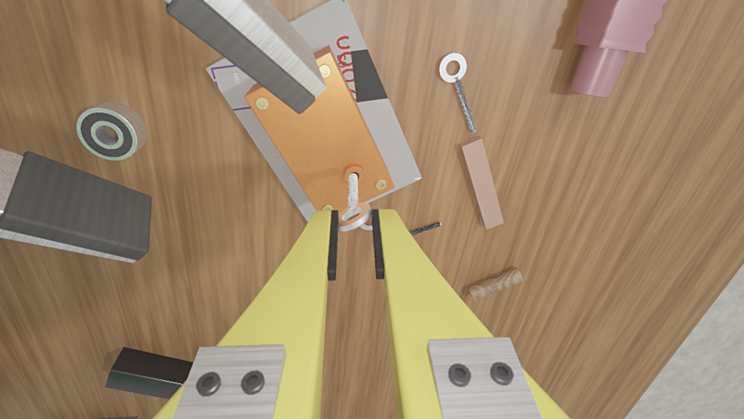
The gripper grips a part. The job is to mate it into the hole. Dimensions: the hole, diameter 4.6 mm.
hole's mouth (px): [354, 176]
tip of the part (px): [353, 177]
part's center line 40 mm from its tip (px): [353, 220]
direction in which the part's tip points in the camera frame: [-0.04, -0.45, 0.89]
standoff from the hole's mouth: 8.3 mm
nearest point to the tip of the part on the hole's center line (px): [355, 184]
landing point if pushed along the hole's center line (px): [351, 169]
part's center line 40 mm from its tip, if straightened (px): [361, 225]
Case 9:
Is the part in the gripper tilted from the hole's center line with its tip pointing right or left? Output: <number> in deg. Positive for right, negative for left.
4
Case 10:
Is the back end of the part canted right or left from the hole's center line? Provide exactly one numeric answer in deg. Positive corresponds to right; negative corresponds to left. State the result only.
-4
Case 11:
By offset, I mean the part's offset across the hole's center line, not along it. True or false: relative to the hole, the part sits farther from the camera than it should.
False
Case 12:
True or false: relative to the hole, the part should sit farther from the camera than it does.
True
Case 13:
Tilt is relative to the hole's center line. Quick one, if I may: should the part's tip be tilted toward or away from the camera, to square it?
Toward
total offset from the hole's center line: 3.7 mm
